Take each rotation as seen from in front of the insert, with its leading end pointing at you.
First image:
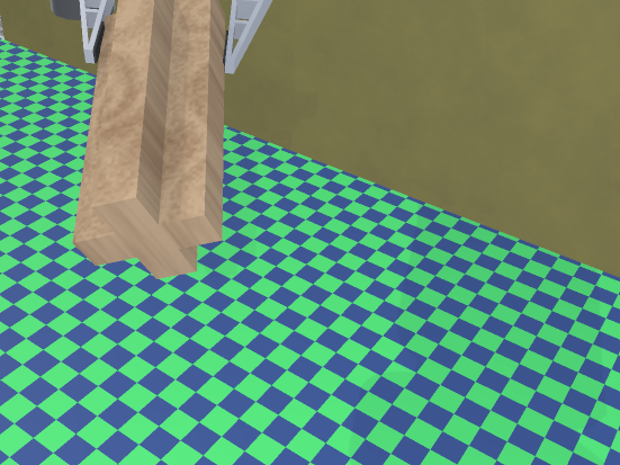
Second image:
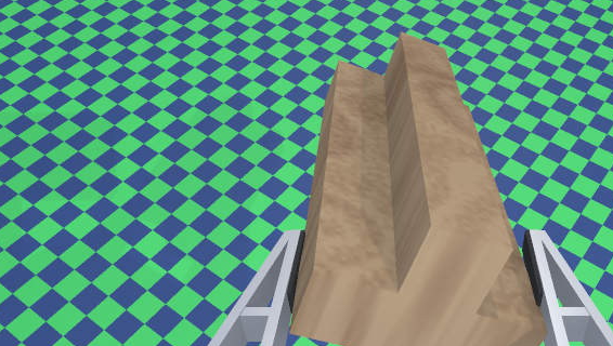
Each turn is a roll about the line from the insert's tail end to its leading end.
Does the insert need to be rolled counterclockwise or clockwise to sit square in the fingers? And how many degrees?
clockwise, 22°
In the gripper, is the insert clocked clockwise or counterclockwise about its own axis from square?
counterclockwise
